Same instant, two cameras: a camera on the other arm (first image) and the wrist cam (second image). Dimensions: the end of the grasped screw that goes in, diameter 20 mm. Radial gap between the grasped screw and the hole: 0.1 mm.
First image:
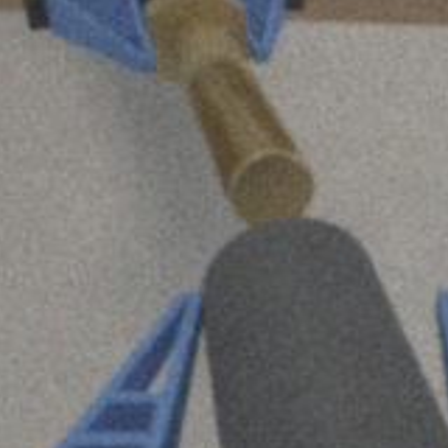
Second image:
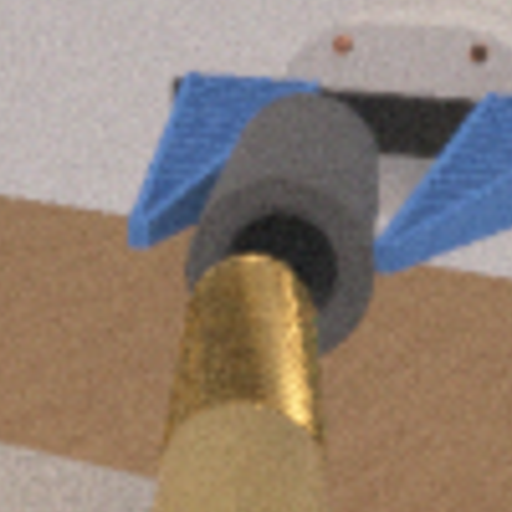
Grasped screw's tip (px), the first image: (272, 192)
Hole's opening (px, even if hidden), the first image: (289, 294)
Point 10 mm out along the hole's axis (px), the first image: (281, 266)
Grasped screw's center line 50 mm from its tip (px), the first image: (232, 109)
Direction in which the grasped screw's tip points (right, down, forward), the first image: [0.27, 0.55, -0.79]
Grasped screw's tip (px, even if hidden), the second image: (249, 317)
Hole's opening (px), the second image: (279, 274)
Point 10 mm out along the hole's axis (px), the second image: (275, 290)
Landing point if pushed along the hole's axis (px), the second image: (267, 257)
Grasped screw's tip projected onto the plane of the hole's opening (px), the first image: (300, 279)

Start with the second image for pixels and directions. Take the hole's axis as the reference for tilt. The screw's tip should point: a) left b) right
b

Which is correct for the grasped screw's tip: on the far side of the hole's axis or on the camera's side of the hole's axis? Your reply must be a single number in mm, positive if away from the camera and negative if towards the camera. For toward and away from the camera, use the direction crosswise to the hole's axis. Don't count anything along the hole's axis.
-2

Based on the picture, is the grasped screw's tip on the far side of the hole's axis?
No
